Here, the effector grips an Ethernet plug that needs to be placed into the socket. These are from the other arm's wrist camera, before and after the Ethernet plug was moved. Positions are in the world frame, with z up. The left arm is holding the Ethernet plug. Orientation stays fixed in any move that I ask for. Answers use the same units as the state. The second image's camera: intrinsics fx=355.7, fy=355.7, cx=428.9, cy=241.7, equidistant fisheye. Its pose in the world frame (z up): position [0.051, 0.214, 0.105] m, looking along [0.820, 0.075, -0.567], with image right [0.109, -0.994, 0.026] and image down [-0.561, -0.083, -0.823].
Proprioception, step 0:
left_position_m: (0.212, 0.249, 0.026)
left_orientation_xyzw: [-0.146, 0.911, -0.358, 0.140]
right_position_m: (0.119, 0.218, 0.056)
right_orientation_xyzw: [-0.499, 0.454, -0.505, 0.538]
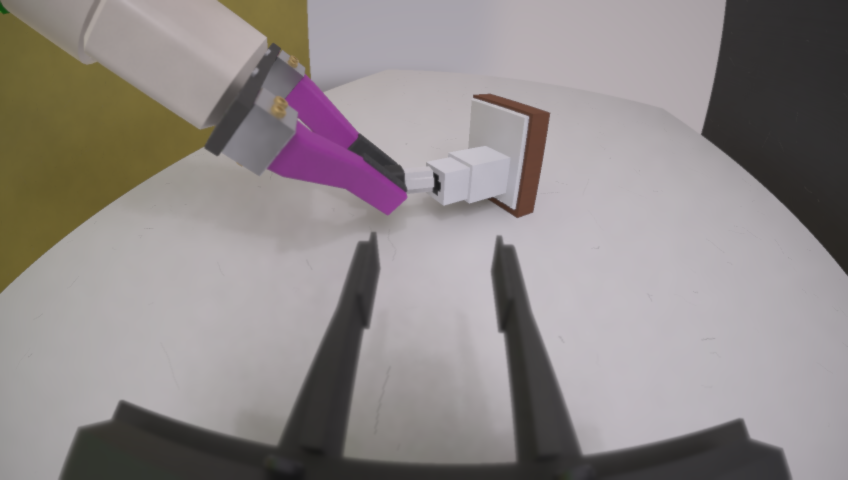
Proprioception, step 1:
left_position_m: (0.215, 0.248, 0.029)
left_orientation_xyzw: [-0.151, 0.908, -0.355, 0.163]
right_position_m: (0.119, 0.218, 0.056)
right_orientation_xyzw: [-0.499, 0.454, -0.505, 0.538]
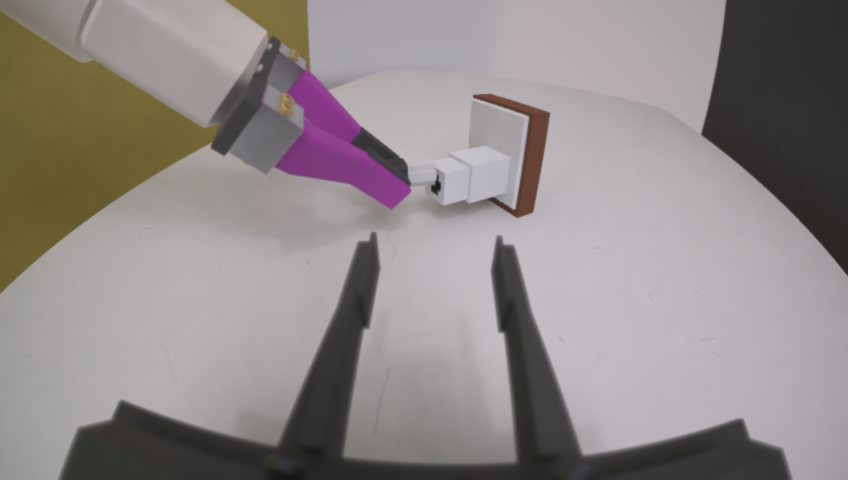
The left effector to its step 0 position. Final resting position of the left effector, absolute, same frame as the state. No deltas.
(0.212, 0.249, 0.026)
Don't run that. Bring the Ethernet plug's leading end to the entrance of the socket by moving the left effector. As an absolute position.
(0.216, 0.247, 0.022)
